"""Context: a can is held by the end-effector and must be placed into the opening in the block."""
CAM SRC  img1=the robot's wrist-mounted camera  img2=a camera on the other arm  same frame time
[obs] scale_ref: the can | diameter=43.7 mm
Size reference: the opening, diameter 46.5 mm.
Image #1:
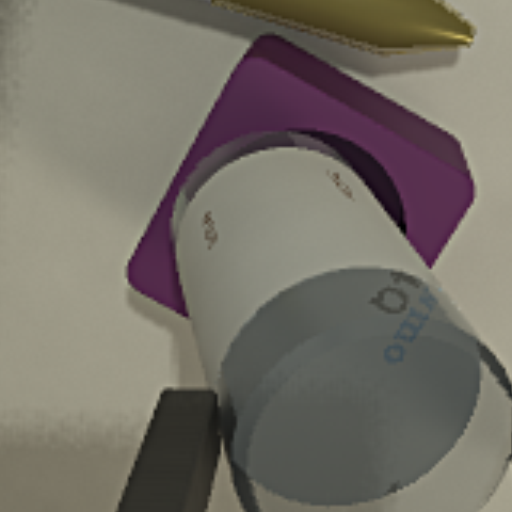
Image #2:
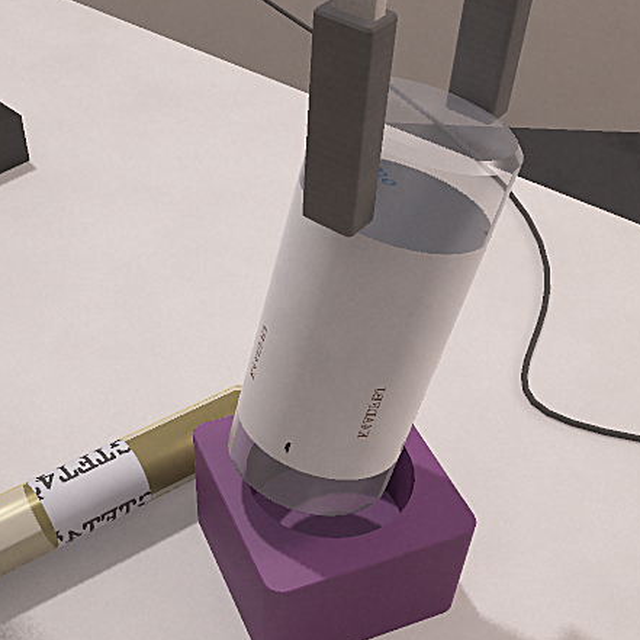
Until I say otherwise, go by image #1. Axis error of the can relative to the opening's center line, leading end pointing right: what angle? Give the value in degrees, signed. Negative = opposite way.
-15

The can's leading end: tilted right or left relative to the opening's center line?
Left

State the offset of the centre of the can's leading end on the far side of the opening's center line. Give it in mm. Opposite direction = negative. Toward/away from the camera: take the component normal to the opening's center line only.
-1.7

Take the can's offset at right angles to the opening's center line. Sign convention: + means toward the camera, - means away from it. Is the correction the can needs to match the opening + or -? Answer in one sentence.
The correction is -.

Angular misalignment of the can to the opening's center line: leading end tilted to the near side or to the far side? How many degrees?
Near side, 1°

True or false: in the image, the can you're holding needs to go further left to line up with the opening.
False

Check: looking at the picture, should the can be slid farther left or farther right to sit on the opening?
Farther right
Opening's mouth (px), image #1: (302, 230)
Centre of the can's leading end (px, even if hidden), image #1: (269, 224)
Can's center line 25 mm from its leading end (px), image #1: (290, 268)
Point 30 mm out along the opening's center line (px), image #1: (294, 275)
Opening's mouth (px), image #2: (330, 470)
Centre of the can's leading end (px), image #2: (306, 463)
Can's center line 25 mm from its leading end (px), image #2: (332, 389)
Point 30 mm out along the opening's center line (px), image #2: (338, 392)
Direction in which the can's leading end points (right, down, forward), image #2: [-0.24, 0.73, 0.64]
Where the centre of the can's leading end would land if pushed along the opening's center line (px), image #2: (305, 479)
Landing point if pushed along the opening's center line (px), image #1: (272, 215)

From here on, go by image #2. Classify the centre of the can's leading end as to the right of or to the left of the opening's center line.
Left

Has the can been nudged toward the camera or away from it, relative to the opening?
Toward it

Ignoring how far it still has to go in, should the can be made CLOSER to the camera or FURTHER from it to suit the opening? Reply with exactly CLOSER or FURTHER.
FURTHER
